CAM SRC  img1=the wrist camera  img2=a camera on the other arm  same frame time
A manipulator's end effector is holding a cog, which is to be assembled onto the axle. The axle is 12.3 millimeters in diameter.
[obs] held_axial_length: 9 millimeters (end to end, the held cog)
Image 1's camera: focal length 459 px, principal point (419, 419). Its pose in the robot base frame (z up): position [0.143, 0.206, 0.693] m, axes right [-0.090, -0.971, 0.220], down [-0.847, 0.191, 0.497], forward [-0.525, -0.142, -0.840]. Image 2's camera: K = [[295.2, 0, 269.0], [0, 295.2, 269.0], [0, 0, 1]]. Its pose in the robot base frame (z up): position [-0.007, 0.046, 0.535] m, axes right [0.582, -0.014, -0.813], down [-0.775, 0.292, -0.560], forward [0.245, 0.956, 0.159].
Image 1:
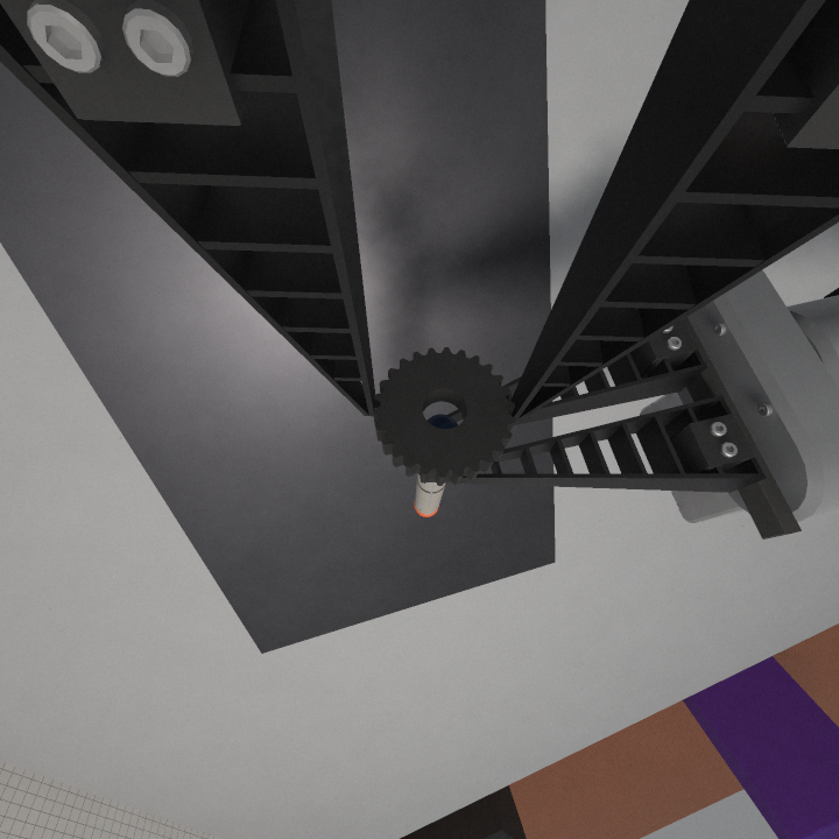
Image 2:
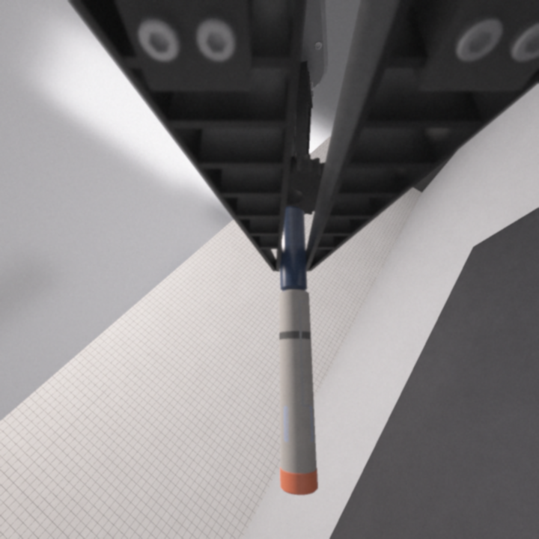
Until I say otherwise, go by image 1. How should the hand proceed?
It's lined up and straight, so slide it straight on.
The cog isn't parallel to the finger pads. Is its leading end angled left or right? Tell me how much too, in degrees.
0 degrees
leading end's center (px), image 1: (442, 420)
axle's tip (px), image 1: (442, 428)
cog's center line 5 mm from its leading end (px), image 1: (443, 414)
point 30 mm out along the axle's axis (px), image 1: (450, 387)
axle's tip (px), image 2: (291, 210)
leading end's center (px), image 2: (290, 197)
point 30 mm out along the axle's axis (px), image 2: (290, 160)
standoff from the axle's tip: 8 mm
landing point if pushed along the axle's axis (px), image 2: (291, 211)
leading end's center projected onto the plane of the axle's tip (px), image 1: (440, 429)
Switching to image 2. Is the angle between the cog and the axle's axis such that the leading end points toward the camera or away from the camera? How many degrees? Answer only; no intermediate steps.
0 degrees
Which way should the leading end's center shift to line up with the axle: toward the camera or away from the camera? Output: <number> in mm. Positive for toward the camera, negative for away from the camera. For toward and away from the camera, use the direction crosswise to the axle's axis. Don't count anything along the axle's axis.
1
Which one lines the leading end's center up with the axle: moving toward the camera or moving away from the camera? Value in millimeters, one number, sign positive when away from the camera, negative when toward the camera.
-1
